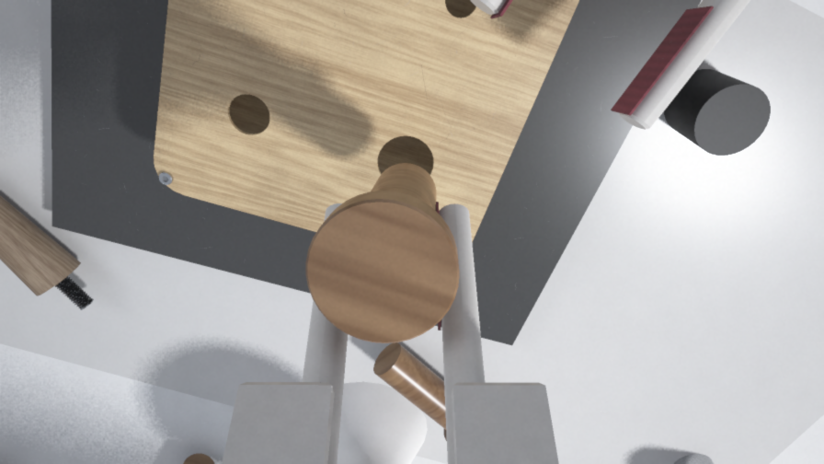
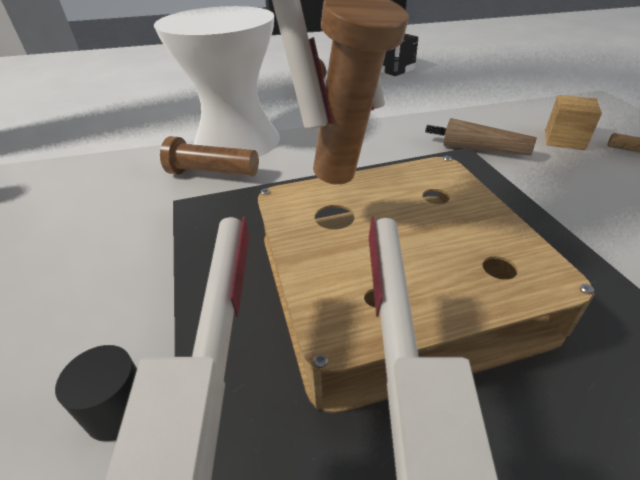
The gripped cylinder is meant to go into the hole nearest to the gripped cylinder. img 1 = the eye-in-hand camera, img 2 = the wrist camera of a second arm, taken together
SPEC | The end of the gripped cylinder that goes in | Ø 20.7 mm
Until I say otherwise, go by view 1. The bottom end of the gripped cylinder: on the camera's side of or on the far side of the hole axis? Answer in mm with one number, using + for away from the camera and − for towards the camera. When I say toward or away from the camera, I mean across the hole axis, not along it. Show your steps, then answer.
View 1: tip at (405, 193), hole at (405, 163)
View 2: tip at (334, 170), hole at (334, 216)
Let g be the gap along the axis, d the offset away from view 1's camera, and s the offset to the right in view 1
s ≈ 0.1 mm
In view 1 it looks 10.1 mm out along the axis: 0.36 g + 0.93 d = 10.1
In view 2 it looks 22.6 mm out along the axis: 0.79 g + 0.5 d - 0.34 s = 22.6
Solving: g = 28.8 mm, d = -0.3 mm
=> -0.3
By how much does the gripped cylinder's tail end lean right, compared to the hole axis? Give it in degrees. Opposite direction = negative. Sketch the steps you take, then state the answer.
Tip at (405, 193)
50 mm back along its center line: (392, 239)
If it were straight, that would be at (404, 277)
The difference has a component of 12.4 px left
At about 4.08 px/mm, that's 12.4 / 4.08 = 3.0 mm
Its tail end leans asin(3.0 / 50) = 3° that way, so its tip points right
=> -3
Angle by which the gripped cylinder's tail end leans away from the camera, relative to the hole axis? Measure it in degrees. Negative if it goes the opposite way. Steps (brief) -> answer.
Tip at (405, 193)
50 mm back along its center line: (392, 239)
If it were straight, that would be at (404, 277)
The difference has a component of 35.9 px towards the camera
At about 3.48 px/mm, that's 35.9 / 3.48 = 10.3 mm
Its tail end leans asin(10.3 / 50) = 12° that way, so its tip points away from the camera
=> -12
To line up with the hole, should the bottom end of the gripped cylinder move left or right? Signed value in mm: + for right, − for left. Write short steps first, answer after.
Tip at (405, 193), hole at (405, 163)
Gap along the axis ≈ 28.7 mm
Pushed straight in, it lands at (405, 162)
Its miss has a component of 0.3 px right
Scale that way ≈ 2.62 px/mm
Offset = 0.3 / 2.62 = 0.1 mm
=> -0.1
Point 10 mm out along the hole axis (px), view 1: (405, 173)
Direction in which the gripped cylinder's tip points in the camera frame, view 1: [0.05, -0.29, 0.96]
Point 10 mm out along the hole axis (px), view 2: (334, 201)
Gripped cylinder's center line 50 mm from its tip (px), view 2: (353, 72)
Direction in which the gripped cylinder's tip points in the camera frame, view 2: [-0.13, 0.65, 0.75]
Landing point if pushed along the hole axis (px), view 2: (334, 217)
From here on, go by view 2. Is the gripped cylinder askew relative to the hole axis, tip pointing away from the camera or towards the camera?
Away
